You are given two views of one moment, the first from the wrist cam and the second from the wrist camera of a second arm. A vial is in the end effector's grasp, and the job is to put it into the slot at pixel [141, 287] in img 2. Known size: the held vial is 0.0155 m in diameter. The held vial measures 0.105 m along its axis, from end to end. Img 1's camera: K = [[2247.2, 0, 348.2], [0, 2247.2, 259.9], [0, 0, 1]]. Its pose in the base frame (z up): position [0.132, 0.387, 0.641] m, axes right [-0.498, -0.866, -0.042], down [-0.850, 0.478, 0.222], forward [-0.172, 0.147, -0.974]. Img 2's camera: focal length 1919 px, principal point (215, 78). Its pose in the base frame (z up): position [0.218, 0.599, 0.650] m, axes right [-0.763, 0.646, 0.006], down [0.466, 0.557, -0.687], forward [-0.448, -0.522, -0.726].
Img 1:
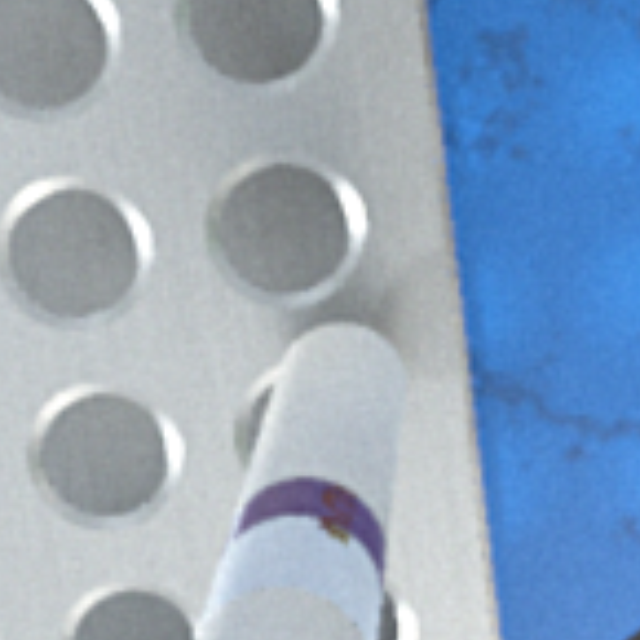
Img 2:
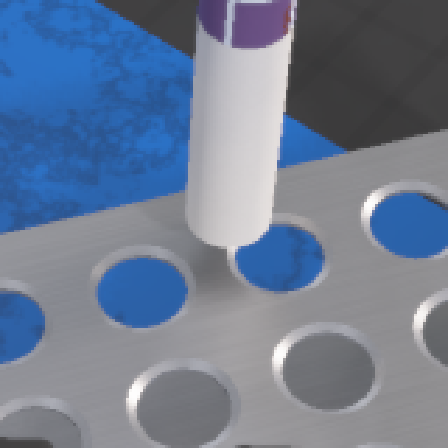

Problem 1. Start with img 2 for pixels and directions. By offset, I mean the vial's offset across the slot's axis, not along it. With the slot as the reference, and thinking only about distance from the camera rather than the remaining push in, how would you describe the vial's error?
Further from the camera than the target

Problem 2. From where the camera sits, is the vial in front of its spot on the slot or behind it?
behind

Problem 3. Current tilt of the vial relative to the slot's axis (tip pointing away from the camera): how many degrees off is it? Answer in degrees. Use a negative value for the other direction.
0.9

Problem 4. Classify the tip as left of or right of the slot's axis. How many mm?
right, 16 mm

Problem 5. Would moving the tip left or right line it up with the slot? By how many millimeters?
left, 16 mm

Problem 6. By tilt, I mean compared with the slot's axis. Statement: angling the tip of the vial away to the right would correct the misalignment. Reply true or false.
true

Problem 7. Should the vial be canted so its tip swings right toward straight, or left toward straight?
Right
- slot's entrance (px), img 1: (284, 230)
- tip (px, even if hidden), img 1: (343, 382)
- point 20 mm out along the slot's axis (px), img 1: (271, 268)
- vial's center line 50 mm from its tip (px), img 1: (308, 543)
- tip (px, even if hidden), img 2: (227, 217)
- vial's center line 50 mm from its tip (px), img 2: (245, 23)
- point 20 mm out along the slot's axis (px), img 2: (139, 216)
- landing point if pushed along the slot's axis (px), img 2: (227, 242)
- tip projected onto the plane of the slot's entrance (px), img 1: (345, 366)

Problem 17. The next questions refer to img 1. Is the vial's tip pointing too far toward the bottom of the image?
No
